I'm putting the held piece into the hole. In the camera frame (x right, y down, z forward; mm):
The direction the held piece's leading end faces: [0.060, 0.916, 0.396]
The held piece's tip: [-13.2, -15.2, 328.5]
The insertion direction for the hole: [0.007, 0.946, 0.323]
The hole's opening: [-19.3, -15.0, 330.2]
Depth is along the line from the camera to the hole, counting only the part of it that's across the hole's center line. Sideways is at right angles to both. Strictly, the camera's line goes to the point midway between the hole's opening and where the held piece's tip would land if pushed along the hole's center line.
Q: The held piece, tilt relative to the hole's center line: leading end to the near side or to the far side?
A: Far side
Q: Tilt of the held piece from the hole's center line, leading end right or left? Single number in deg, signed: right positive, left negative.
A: 3
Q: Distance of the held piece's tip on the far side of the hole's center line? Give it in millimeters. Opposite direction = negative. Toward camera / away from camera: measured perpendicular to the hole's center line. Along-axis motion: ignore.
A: -1.8
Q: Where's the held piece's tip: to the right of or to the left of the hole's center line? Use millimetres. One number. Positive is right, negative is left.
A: 6.0
